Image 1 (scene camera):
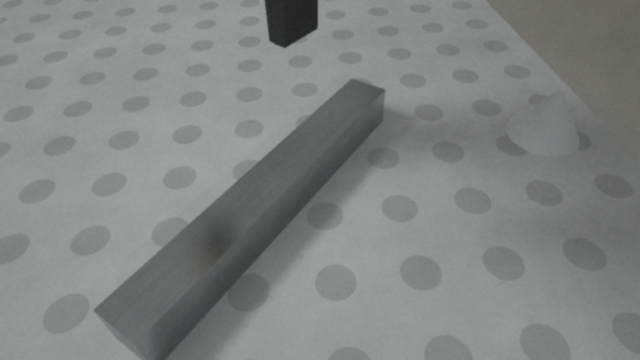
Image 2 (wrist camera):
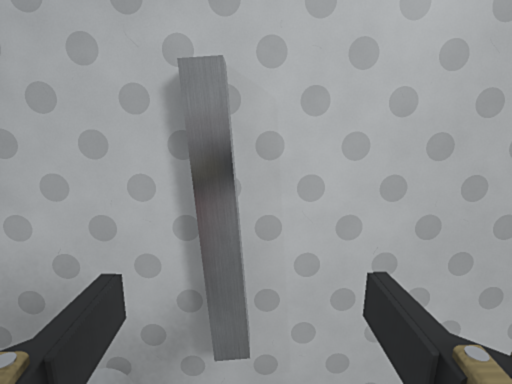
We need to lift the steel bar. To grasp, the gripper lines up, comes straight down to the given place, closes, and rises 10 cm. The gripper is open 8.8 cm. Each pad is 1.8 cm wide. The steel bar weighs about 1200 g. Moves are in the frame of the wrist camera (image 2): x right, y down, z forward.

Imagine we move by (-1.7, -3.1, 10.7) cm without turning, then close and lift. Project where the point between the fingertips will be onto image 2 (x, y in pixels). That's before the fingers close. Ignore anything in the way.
(227, 201)

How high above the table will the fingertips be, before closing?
0.7 cm

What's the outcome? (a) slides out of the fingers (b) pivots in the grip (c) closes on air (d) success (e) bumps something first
d
